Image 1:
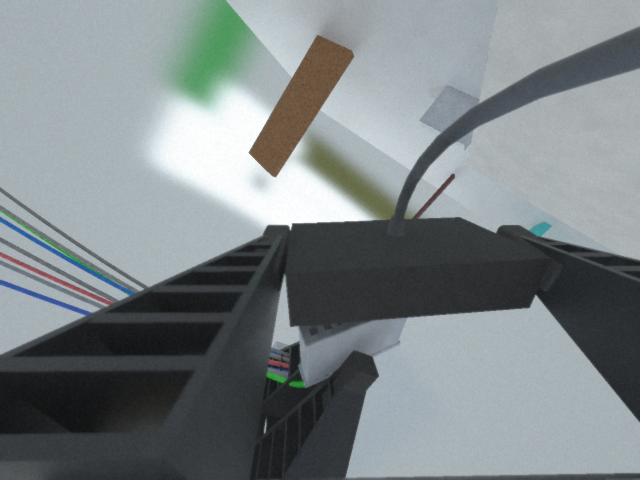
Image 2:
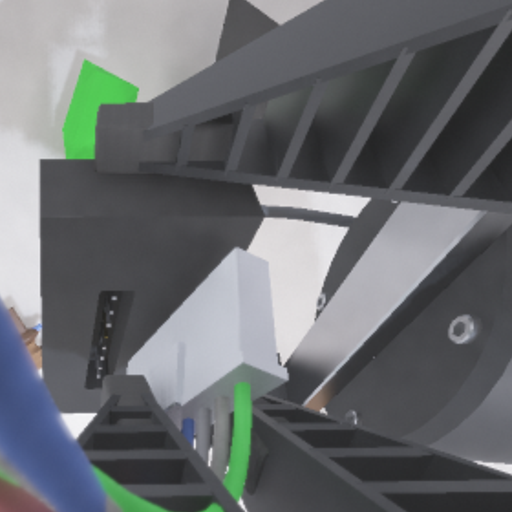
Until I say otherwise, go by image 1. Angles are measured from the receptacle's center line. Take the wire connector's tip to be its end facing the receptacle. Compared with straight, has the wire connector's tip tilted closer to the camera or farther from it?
Closer to the camera.
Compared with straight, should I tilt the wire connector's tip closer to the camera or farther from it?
Farther from the camera.
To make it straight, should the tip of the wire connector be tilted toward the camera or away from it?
The tip should be tilted 11° away from the camera.
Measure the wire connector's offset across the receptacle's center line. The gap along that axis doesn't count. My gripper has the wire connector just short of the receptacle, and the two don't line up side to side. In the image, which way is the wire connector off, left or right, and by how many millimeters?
Left, 8.8 mm
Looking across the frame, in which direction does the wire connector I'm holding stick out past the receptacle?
To the left.
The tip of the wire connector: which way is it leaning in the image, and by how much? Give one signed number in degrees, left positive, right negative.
-5°
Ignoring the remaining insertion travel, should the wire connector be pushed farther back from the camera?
Yes.
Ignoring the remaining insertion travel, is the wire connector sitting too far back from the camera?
No.
